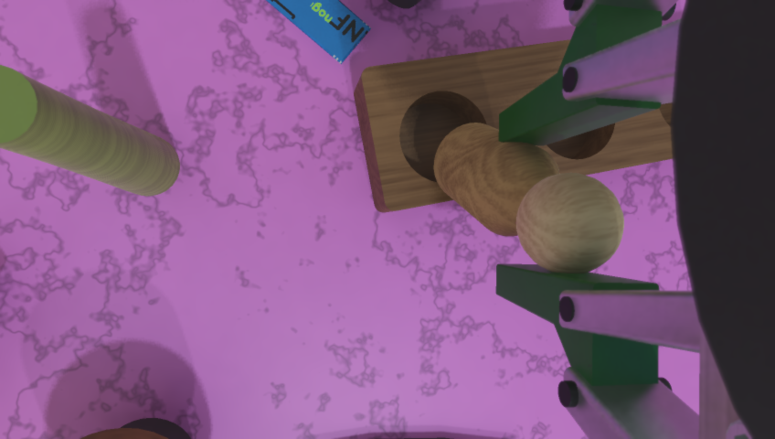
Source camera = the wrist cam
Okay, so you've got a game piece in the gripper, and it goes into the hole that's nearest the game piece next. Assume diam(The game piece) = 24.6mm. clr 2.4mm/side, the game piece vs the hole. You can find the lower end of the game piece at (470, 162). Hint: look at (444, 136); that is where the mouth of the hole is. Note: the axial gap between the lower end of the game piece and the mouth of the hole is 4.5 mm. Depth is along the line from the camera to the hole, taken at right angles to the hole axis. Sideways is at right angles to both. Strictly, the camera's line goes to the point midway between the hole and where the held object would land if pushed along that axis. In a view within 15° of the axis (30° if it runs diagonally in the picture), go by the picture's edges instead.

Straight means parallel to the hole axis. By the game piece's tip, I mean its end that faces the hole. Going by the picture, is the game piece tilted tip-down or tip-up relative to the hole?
tip-up
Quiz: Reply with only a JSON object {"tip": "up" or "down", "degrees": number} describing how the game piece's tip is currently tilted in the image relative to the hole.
{"tip": "up", "degrees": 21}
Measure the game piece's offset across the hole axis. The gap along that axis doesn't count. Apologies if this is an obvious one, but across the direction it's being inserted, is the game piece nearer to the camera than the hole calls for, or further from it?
further
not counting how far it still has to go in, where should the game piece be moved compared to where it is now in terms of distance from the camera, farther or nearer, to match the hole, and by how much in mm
nearer, 2.7 mm
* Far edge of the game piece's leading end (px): (504, 147)
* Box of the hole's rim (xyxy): [399, 90, 488, 183]
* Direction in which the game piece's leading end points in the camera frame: [-0.26, -0.34, 0.90]
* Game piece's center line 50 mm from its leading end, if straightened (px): (548, 134)
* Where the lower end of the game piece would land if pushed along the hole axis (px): (465, 163)
